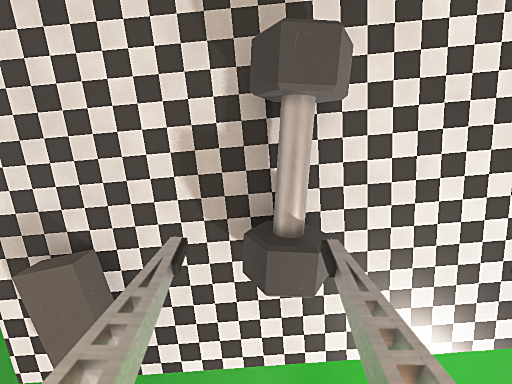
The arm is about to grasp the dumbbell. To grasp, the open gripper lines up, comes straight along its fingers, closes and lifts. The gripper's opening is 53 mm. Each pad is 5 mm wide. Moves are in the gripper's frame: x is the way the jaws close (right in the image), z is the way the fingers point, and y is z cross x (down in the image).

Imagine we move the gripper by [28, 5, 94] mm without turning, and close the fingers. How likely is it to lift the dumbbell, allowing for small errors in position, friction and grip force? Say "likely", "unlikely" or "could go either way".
could go either way

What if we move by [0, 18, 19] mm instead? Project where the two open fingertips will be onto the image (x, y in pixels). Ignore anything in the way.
[200, 247] and [307, 249]

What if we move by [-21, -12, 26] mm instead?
[155, 186] and [267, 188]

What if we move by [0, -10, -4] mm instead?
[183, 226] and [326, 228]

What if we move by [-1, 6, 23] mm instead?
[198, 222] and [306, 224]

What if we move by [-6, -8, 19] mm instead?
[182, 201] and [299, 203]

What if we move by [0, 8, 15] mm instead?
[197, 236] and [311, 238]

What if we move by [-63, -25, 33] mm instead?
[66, 153] and [179, 155]
